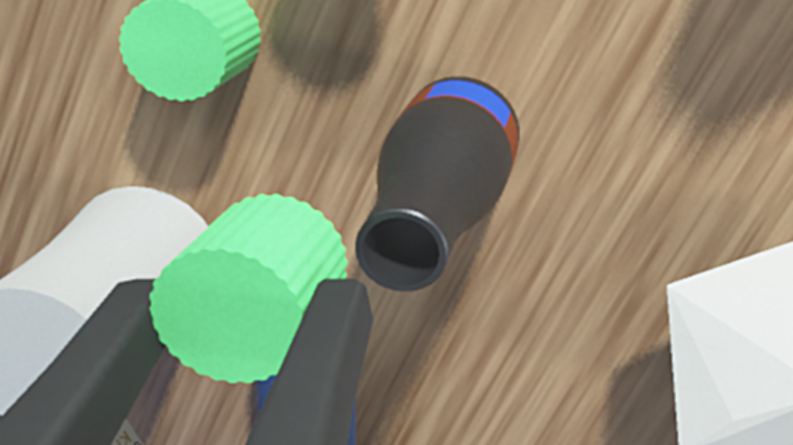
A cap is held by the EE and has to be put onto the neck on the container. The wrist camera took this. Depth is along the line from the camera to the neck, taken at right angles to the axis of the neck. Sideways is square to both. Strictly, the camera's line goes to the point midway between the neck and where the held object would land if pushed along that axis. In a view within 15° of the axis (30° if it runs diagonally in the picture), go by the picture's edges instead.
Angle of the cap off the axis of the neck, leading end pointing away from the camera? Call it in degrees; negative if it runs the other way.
-1

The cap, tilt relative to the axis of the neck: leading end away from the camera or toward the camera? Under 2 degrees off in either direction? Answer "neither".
neither

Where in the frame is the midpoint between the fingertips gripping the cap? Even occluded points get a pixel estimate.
(250, 295)

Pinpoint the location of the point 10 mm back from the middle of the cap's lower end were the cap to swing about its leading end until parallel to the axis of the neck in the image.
(252, 291)

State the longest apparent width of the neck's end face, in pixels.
94

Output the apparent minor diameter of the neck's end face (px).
81

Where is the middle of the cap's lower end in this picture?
(279, 256)

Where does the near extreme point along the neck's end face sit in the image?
(424, 217)

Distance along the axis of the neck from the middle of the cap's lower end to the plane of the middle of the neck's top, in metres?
0.0067 m

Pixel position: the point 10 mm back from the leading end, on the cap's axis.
(250, 291)

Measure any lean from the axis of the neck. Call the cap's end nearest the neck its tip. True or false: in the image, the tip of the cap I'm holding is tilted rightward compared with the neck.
True

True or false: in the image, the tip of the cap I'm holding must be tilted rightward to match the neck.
False

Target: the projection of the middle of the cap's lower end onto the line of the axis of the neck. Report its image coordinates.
(390, 273)

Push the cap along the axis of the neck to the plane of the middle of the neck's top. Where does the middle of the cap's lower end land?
(295, 235)

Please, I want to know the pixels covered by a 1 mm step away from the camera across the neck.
5.6

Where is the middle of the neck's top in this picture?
(401, 252)
